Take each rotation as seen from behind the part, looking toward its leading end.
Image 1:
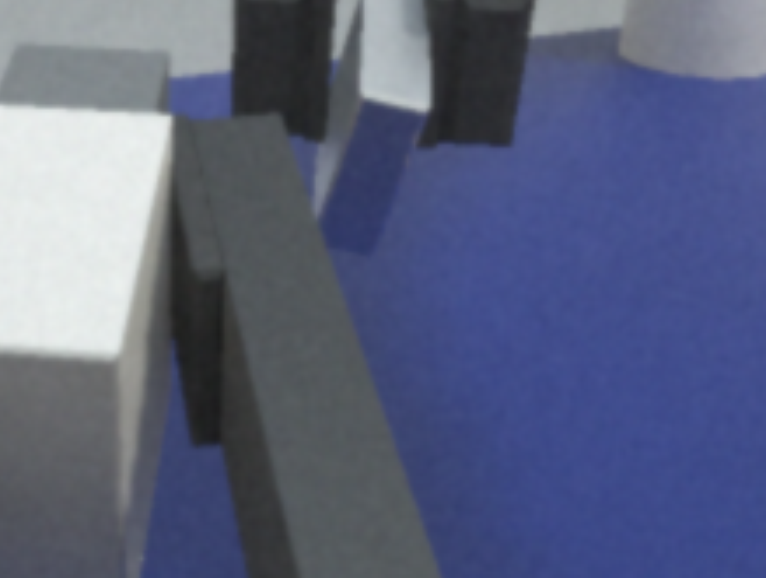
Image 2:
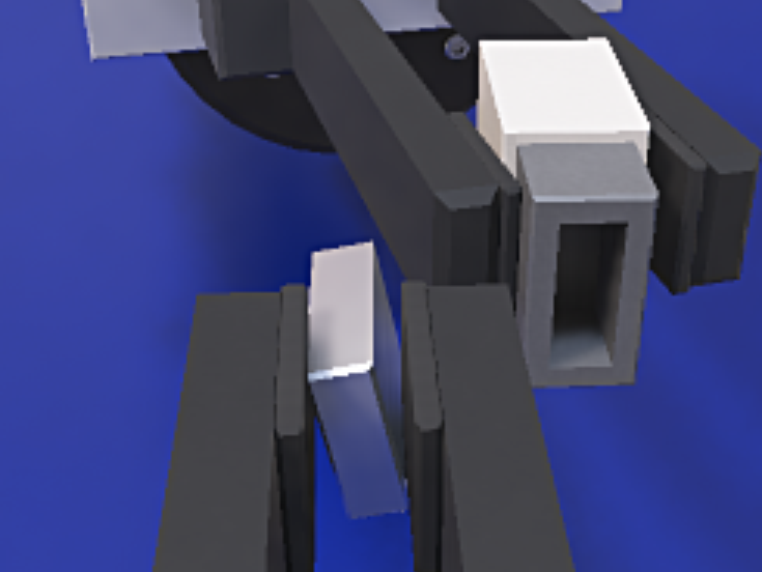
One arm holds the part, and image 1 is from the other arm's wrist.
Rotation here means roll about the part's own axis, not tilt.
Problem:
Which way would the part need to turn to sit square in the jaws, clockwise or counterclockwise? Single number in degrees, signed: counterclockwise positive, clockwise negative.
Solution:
-11.3
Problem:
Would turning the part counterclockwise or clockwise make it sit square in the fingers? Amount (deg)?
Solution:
Clockwise, 11.3°
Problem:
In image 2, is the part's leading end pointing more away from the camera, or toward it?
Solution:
Away
